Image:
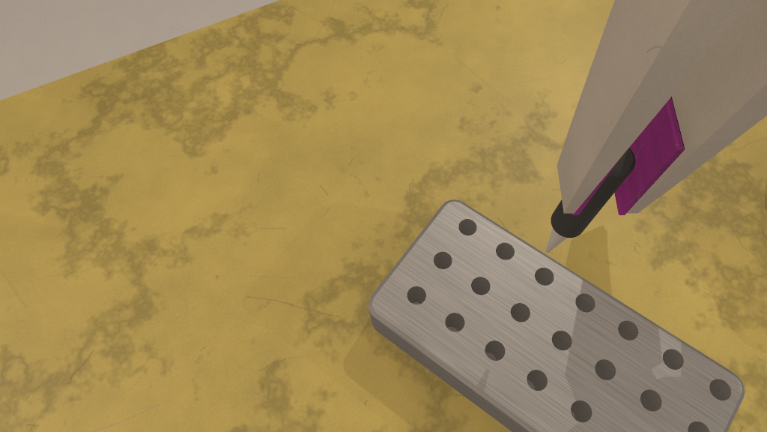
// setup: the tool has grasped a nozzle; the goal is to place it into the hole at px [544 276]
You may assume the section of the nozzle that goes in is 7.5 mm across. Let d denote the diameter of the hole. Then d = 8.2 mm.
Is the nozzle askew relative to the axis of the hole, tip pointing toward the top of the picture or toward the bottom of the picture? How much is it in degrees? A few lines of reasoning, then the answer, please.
Tip at (547, 250)
30 mm back along its center line: (572, 216)
If it were straight, that would be at (568, 215)
The difference has a component of 0.7 px toward the bottom of the picture
At about 2.93 px/mm, that's 0.7 / 2.93 = 0.2 mm
Its back end leans asin(0.2 / 30) = 0° that way
Answer: 0°

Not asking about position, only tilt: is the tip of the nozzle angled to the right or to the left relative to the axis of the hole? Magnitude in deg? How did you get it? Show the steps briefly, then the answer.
Tip at (547, 250)
30 mm back along its center line: (572, 216)
If it were straight, that would be at (568, 215)
The difference has a component of 3.2 px to the right
At about 3.23 px/mm, that's 3.2 / 3.23 = 1.0 mm
Its back end leans asin(1.0 / 30) = 2° that way, so its tip points to the left
Answer: left, 2°

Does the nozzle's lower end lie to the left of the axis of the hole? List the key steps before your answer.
Tip at (547, 250), hole at (544, 276)
Gap along the axis ≈ 41.8 mm
Pushed straight in, it lands at (525, 286)
Its miss has a component of 20.1 px to the left
Scale that way ≈ 2.34 px/mm
Offset = 20.1 / 2.34 = 8.6 mm
Answer: yes

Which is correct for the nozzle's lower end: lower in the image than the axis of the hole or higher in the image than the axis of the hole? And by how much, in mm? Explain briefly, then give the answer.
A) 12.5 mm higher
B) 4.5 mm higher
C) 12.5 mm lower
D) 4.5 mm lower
Tip at (547, 250), hole at (544, 276)
Gap along the axis ≈ 41.8 mm
Pushed straight in, it lands at (525, 286)
Its miss has a component of 10.0 px toward the bottom of the picture
Scale that way ≈ 2.24 px/mm
Offset = 10.0 / 2.24 = 4.5 mm
Answer: D

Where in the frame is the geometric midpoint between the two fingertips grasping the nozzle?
(594, 191)

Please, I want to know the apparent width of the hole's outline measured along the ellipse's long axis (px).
20 px

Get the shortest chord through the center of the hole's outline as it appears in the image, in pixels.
17 px

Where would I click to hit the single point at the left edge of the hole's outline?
(534, 276)

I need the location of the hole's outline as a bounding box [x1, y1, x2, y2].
[534, 267, 553, 285]

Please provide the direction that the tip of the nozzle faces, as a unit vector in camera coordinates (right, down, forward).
[0.00, 0.41, 0.91]
